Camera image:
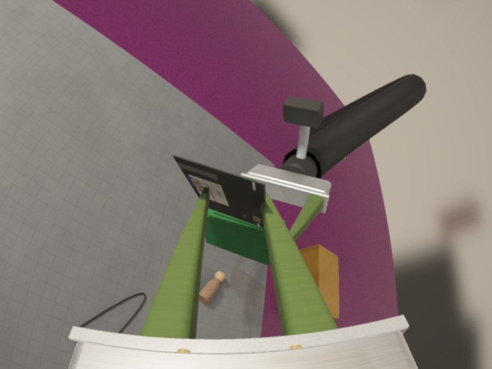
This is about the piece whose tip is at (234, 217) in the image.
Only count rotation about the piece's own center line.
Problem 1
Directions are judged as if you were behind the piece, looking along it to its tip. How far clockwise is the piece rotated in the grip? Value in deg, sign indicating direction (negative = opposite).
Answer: 24
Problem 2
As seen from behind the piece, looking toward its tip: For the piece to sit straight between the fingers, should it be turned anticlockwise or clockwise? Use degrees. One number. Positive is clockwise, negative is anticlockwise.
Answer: -24
